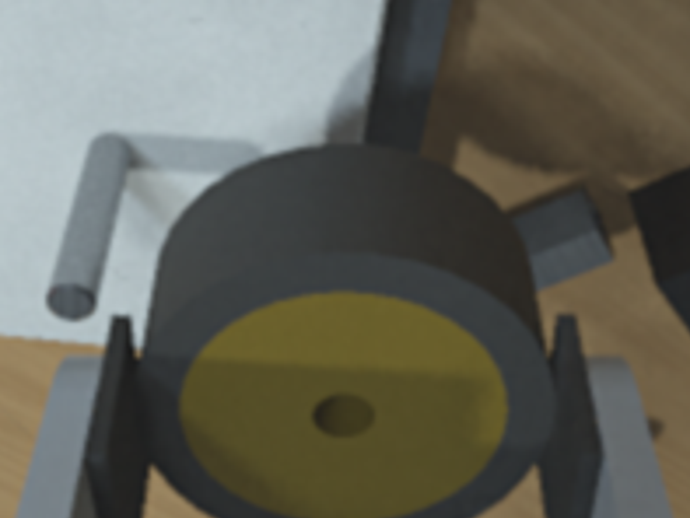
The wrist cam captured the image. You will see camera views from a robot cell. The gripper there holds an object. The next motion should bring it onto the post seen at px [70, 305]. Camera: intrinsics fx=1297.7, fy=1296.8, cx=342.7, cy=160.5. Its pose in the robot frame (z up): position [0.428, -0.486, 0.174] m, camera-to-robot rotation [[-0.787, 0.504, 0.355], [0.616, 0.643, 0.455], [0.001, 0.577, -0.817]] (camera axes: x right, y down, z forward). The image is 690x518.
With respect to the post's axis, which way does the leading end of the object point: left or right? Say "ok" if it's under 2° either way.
ok
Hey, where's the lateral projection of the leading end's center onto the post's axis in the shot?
[70, 306]
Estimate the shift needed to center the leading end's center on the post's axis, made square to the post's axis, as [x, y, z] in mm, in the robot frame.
[26.3, -18.3, 0.0]
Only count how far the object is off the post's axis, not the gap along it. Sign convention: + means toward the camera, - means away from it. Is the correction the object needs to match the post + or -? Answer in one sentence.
The correction is -.
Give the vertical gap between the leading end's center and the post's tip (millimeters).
0.2 mm
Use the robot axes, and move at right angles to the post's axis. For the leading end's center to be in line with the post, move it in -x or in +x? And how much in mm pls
+x, 26.3 mm
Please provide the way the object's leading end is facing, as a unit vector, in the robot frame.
[0.00, 0.00, -1.00]
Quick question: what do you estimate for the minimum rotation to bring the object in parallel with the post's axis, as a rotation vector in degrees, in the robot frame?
[0, 0, 0]
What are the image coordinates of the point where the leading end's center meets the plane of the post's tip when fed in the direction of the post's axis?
[343, 294]
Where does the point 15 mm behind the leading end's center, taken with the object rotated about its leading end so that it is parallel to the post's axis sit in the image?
[343, 387]
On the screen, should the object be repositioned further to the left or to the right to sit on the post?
It should be repositioned further to the left.
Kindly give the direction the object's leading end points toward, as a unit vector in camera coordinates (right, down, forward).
[0.00, -0.58, 0.82]
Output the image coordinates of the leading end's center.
[343, 294]
